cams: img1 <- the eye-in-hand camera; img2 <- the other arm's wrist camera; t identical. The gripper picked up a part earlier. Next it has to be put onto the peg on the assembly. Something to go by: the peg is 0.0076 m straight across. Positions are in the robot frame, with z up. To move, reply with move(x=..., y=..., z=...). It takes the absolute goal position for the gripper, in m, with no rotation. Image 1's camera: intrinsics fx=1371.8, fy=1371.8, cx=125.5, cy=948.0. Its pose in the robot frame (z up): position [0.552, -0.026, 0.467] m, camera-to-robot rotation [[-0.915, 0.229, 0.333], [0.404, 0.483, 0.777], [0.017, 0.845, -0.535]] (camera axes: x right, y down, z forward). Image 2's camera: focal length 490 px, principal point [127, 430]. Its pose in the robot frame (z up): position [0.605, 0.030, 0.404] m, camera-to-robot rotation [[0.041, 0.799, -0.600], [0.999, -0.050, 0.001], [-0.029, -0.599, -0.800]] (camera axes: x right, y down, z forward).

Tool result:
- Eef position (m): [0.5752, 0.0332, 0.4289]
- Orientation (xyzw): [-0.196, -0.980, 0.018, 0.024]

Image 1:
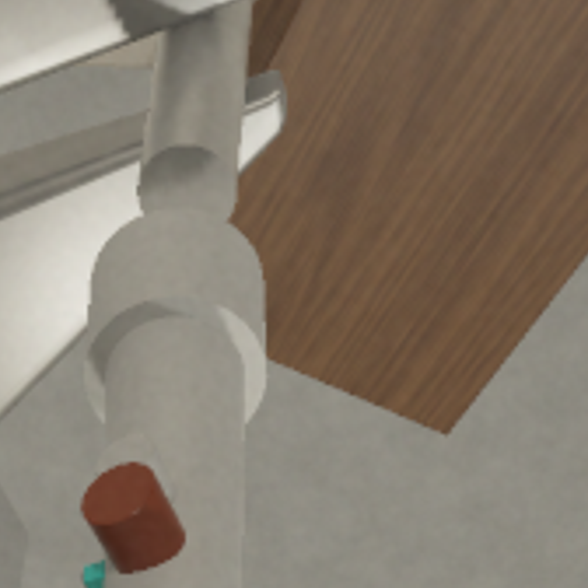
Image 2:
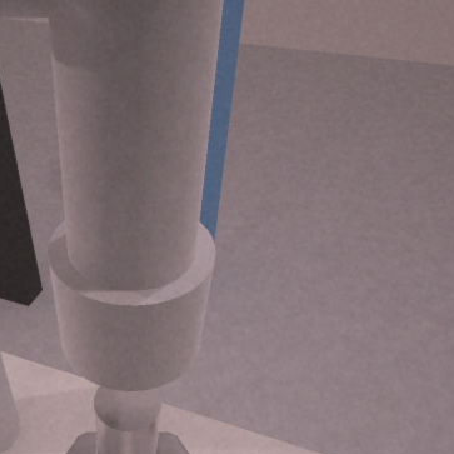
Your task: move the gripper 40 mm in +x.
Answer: move(x=0.6152, y=0.0332, z=0.4289)

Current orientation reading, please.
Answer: [-0.196, -0.980, 0.018, 0.024]
